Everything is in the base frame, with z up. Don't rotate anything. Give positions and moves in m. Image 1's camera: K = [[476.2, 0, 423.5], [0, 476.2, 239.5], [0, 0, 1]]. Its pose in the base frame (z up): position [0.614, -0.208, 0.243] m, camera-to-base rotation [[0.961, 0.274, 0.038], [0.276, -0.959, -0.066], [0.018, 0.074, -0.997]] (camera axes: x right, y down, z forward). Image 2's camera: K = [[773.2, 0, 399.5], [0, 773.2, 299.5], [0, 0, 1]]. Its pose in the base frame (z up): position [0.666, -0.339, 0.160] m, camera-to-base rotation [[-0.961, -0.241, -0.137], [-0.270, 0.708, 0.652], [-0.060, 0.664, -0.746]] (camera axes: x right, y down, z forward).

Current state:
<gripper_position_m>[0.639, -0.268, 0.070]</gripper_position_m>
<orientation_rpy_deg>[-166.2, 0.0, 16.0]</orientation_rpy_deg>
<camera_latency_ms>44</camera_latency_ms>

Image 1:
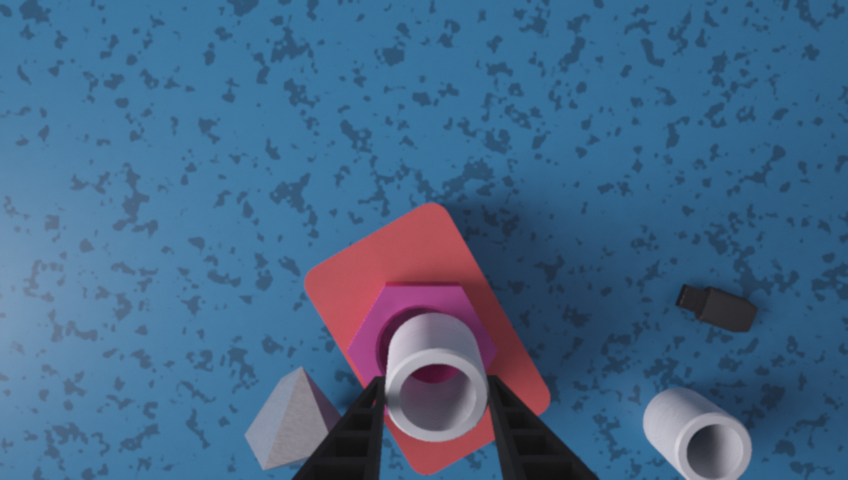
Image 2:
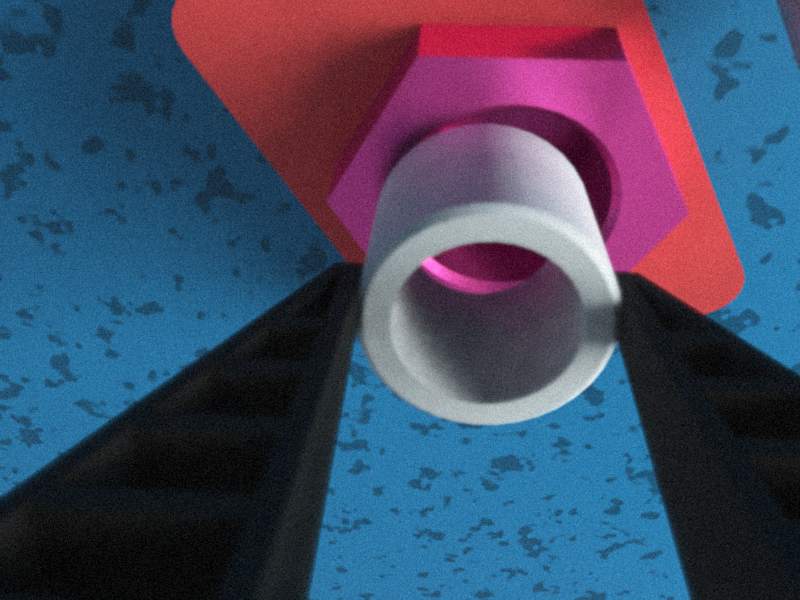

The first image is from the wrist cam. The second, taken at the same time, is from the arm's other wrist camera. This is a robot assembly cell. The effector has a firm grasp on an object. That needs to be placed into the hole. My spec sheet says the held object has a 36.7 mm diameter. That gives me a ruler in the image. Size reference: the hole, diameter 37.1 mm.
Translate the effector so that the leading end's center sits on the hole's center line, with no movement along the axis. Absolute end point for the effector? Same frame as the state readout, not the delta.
[0.635, -0.270, 0.070]
